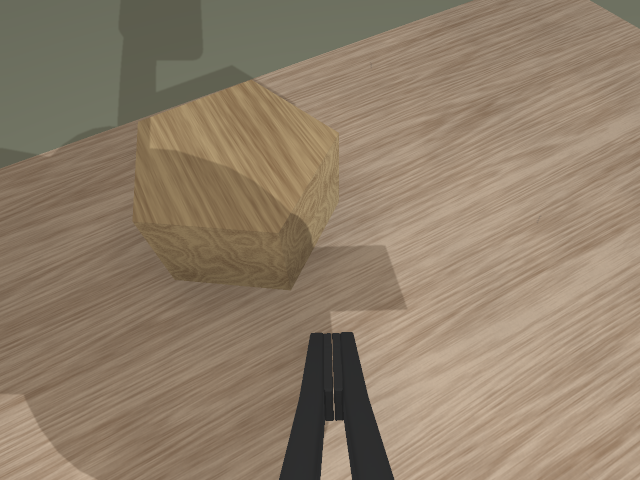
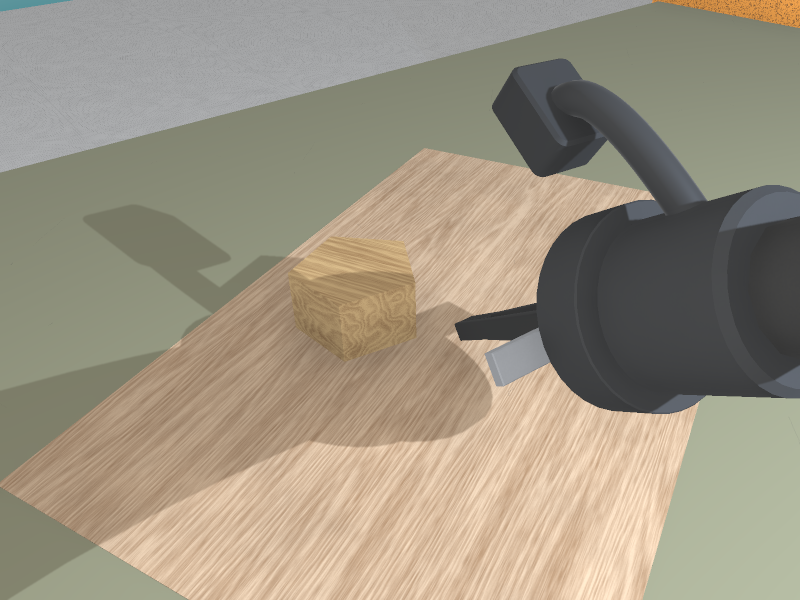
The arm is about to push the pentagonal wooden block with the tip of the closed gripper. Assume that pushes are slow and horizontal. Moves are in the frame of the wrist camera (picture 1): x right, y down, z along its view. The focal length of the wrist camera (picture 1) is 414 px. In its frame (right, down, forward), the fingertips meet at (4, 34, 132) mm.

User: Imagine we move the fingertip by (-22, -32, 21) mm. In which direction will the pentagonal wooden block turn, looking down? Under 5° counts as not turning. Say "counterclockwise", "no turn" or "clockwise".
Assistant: no turn

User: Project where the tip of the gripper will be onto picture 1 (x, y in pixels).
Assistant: (272, 245)

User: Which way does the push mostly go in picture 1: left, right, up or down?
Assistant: up

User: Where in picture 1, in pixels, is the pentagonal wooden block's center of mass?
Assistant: (239, 188)

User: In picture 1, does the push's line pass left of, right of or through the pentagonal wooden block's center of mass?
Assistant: Through it
